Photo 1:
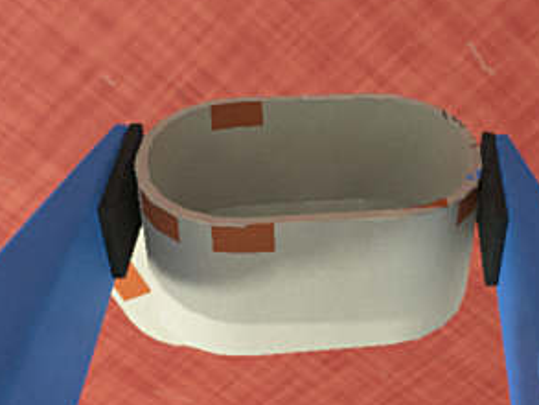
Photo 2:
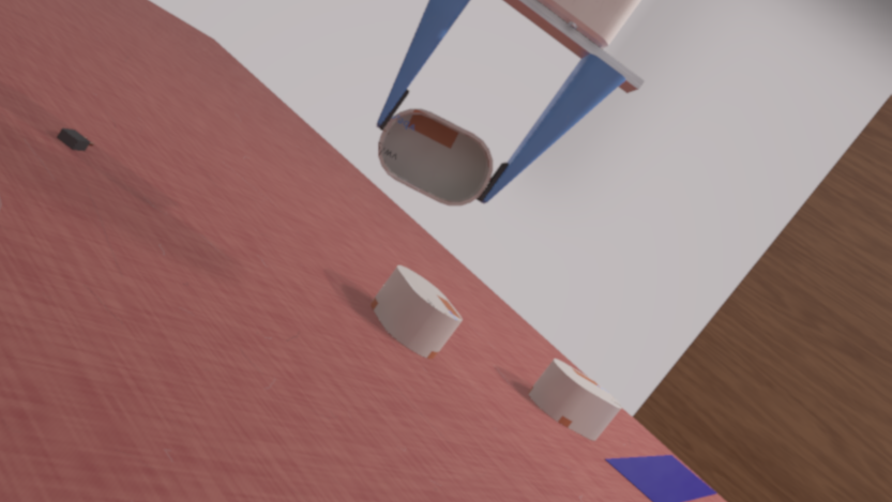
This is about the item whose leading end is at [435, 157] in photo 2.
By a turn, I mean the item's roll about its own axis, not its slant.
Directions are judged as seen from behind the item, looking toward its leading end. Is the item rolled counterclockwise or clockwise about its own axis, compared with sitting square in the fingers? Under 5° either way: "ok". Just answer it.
clockwise
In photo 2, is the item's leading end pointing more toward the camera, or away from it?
toward
